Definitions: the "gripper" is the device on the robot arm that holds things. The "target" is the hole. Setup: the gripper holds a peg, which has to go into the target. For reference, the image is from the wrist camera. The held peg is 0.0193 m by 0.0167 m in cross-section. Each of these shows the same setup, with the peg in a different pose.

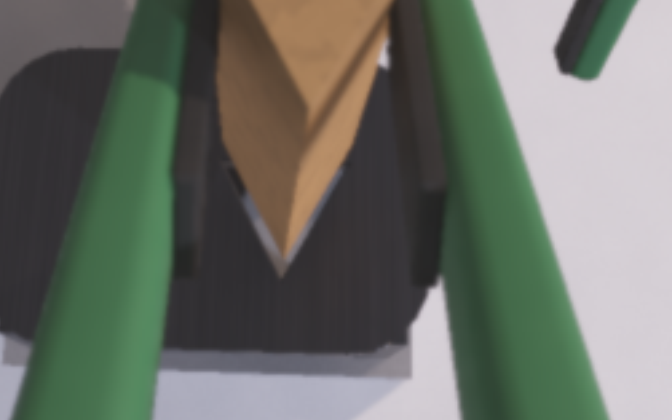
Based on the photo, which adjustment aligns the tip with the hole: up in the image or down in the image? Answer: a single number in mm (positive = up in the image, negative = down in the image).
0.0
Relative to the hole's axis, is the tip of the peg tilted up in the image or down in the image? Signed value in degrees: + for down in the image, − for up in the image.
0
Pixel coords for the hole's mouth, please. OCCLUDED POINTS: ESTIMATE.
[283, 199]
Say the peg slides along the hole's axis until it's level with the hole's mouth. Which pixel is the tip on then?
[283, 199]
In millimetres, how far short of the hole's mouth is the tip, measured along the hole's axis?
Unclear from nearly end-on: roughly 0 to 23 mm. A look from the side would help.

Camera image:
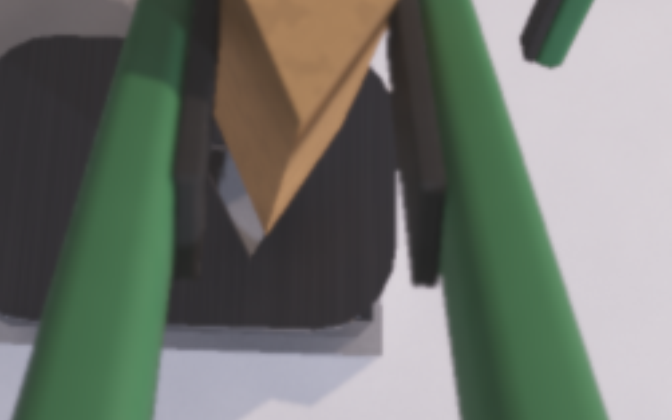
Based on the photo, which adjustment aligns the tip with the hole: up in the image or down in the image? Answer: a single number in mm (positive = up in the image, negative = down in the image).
0.6
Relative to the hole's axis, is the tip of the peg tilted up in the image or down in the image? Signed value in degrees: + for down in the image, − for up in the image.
-2
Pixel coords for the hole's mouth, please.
[254, 181]
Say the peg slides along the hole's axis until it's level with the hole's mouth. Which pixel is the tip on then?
[271, 184]
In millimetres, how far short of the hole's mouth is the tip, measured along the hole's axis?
Unclear from nearly end-on: roughly 5 to 31 mm. A look from the side would help.

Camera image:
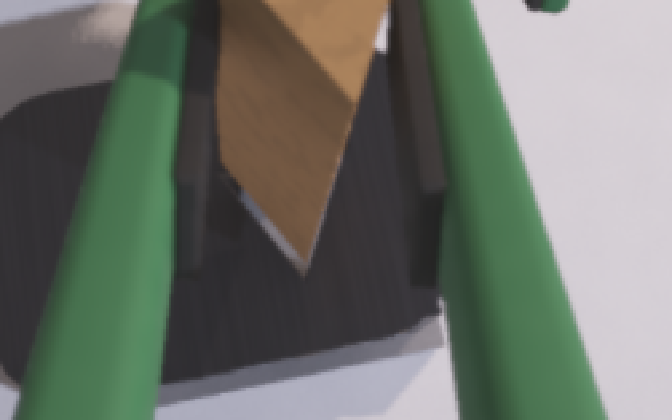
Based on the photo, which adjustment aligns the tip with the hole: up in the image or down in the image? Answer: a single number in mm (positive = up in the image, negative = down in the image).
0.1
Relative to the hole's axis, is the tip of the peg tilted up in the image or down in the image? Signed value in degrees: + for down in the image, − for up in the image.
0
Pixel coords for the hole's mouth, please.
[290, 198]
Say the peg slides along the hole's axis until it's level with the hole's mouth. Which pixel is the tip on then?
[289, 198]
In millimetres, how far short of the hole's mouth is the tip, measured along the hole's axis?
Unclear from nearly end-on: roughly 0 to 17 mm. A look from the side would help.

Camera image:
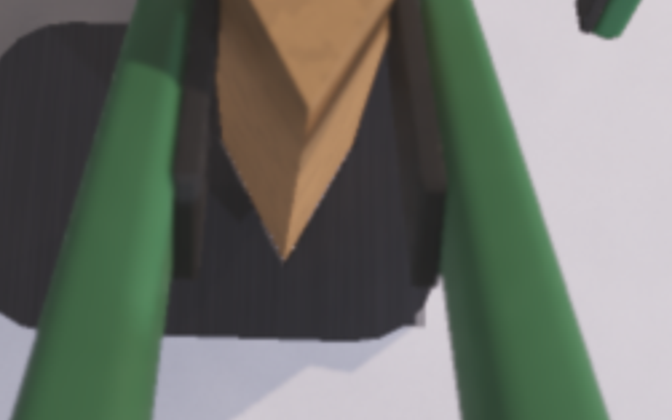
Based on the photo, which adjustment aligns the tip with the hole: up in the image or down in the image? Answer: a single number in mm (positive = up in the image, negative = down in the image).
0.0
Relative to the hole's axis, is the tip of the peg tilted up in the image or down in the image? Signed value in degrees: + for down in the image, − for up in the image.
8
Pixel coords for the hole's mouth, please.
[286, 181]
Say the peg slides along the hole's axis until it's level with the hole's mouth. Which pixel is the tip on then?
[286, 182]
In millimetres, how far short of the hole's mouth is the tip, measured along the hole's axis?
Unclear from nearly end-on: roughly 0 to 13 mm. A look from the side would help.

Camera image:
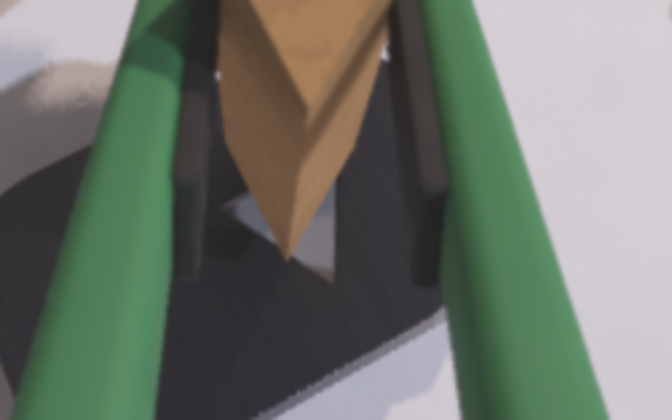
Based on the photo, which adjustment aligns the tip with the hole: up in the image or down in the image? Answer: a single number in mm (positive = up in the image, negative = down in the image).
-2.9
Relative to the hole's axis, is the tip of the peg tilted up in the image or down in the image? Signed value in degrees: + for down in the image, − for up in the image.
0
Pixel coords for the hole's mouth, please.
[297, 210]
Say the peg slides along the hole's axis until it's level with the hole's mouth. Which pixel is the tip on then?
[287, 190]
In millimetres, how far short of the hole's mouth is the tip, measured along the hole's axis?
Unclear from nearly end-on: roughly 0 to 13 mm. A look from the side would help.

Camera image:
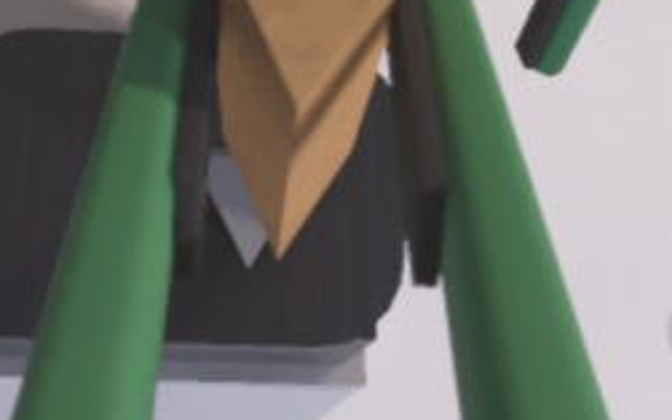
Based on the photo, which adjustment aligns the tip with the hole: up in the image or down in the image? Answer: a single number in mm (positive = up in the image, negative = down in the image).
0.7
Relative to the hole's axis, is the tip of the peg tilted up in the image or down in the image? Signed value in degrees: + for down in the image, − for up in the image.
-3
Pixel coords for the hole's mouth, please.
[251, 186]
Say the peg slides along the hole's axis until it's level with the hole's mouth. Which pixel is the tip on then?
[278, 192]
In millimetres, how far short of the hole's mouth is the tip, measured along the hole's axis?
Unclear from nearly end-on: roughly 0 to 13 mm. A look from the side would help.

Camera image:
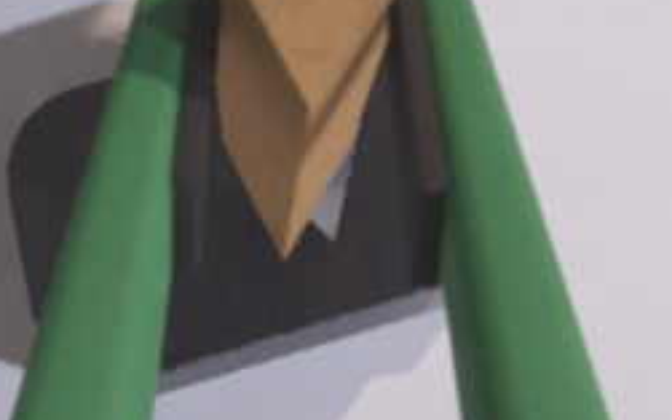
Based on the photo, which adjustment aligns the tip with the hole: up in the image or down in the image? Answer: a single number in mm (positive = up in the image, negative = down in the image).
5.1
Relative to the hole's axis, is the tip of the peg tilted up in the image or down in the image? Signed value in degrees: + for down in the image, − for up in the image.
0
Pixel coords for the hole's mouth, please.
[313, 168]
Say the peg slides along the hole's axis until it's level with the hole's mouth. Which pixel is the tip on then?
[283, 201]
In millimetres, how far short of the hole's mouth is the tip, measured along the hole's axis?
Unclear from nearly end-on: roughly 0 to 25 mm. A look from the side would help.
